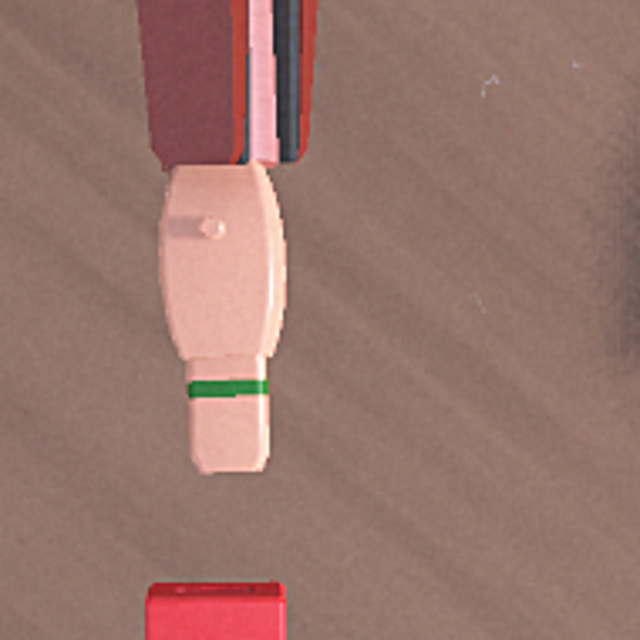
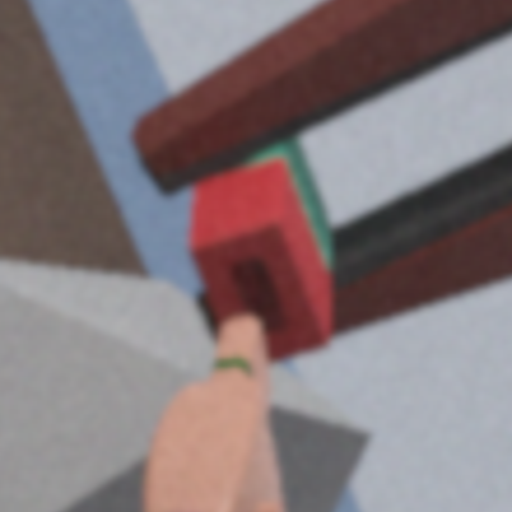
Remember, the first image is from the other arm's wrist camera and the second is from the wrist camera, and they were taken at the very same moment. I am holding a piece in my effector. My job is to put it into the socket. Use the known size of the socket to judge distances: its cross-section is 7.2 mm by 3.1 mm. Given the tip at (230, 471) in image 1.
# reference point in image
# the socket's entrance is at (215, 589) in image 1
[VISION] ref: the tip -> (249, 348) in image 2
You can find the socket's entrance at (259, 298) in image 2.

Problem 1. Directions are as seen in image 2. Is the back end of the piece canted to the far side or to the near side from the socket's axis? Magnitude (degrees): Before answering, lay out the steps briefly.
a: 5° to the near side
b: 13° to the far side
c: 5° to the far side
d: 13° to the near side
If it were straight, the piece would be seen about 29° from end-on
It's seen about 34° from end-on
Its back end leans 34 - 29 = 5° to the far side, so its tip points to the near side
So: c
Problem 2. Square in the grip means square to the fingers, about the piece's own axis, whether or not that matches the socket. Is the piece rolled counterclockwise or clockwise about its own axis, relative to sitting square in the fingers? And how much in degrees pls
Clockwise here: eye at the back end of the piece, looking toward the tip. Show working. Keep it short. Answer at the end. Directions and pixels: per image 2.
Across its tip, its midline runs from (235, 350) to (264, 347)
Square in the fingers, that would run from (235, 347) to (264, 350)
So it's rolled about 11° counterclockwise
So: counterclockwise, 11°
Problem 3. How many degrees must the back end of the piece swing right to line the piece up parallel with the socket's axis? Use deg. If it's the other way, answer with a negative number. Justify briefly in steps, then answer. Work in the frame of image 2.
Tip at (249, 348)
10 mm back along its center line: (231, 426)
If it were straight, that would be at (246, 418)
The difference has a component of 15.1 px left
At about 13.91 px/mm, that's 15.1 / 13.91 = 1.1 mm
Its back end leans asin(1.1 / 10) = 6° that way, so its tip points right
So: +6
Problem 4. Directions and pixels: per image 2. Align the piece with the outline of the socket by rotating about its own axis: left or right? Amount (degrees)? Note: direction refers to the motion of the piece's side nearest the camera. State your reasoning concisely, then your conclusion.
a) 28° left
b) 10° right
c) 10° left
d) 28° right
Across its tip, its midline runs from (235, 350) to (264, 347)
Matched to the socket, that would run from (236, 352) to (263, 345)
So it's rolled about 10° right
So: c
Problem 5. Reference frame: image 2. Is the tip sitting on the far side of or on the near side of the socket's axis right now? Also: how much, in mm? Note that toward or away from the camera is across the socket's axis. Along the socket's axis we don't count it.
near side, 1.3 mm
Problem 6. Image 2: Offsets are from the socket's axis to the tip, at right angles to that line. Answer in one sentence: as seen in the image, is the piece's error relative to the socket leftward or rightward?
Its error is leftward.
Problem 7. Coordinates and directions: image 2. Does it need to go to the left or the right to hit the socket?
right
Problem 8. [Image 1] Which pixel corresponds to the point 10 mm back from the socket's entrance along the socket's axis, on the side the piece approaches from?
(214, 476)
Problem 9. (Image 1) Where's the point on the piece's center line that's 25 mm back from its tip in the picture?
(220, 192)
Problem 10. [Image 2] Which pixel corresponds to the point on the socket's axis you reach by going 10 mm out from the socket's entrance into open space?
(257, 362)
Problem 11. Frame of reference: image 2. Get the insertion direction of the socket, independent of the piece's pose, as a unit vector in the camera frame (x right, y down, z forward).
[0.02, -0.27, 0.96]
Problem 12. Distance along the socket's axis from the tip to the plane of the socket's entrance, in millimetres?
10.4 mm
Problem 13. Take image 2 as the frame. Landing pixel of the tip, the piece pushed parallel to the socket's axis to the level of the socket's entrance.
(252, 283)
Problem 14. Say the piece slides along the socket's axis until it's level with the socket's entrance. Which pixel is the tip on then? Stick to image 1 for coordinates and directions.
(231, 589)
